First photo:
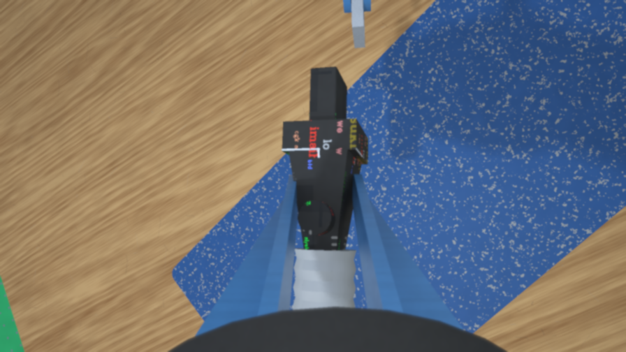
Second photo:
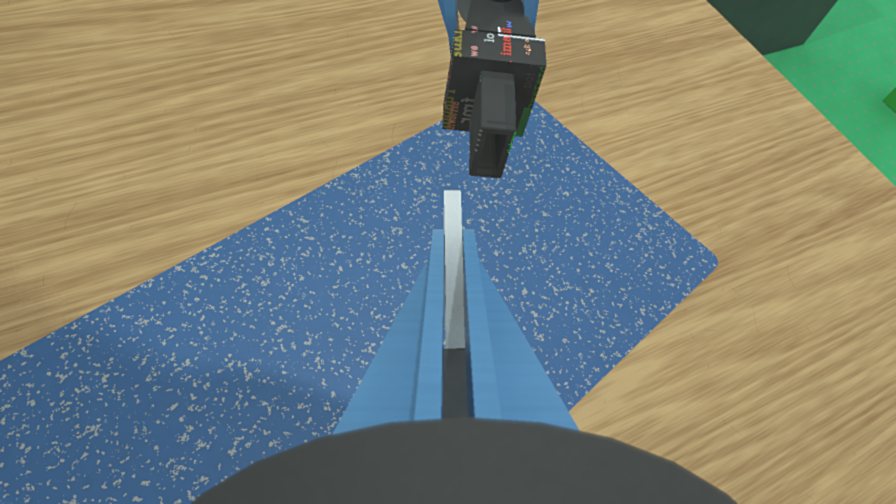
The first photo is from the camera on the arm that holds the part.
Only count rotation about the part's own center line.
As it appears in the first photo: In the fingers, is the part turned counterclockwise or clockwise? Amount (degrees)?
counterclockwise, 13.4°
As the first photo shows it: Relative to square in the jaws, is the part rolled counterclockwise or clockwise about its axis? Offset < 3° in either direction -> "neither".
counterclockwise
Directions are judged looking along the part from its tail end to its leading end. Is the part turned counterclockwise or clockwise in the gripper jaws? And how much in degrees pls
counterclockwise, 13.4°
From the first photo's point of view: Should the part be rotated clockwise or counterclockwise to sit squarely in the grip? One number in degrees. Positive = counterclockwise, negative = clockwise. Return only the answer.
-13.4
